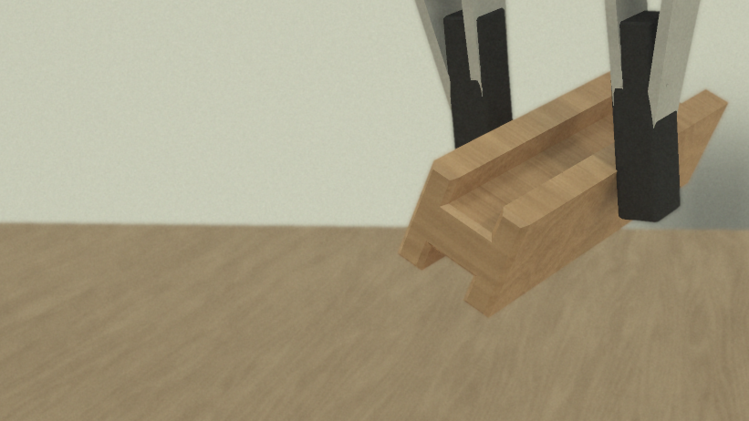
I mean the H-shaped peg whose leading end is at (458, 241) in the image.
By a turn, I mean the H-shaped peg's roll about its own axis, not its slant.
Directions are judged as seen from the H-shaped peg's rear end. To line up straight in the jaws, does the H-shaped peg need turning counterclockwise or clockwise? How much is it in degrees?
28.1 deg clockwise

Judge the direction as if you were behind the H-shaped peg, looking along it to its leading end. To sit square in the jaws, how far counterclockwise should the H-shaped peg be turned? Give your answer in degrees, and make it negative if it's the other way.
-28.1

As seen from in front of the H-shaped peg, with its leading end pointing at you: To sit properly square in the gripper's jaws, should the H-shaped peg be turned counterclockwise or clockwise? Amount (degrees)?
28.1 deg counterclockwise
